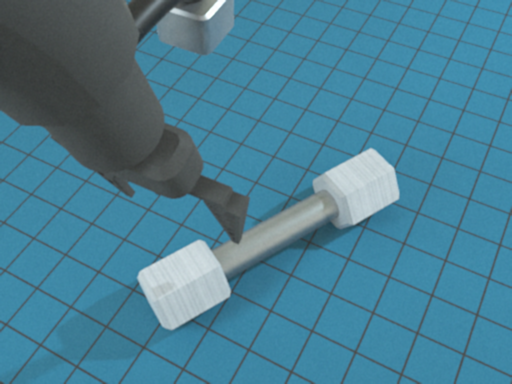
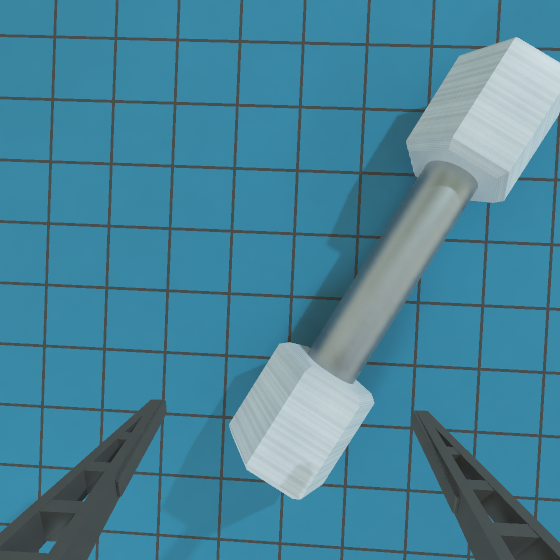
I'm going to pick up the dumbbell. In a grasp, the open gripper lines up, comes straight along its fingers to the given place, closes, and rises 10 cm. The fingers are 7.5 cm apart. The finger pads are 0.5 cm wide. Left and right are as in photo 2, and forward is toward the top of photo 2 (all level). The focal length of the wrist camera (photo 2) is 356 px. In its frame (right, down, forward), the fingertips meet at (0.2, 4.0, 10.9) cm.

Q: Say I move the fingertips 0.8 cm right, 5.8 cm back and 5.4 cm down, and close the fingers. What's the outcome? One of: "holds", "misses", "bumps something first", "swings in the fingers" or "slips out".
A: misses

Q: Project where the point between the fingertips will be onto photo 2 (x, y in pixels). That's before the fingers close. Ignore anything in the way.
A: (307, 492)

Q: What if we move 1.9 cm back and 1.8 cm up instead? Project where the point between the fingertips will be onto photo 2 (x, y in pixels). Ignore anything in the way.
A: (286, 512)

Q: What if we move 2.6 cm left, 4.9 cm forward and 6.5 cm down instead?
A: (236, 259)
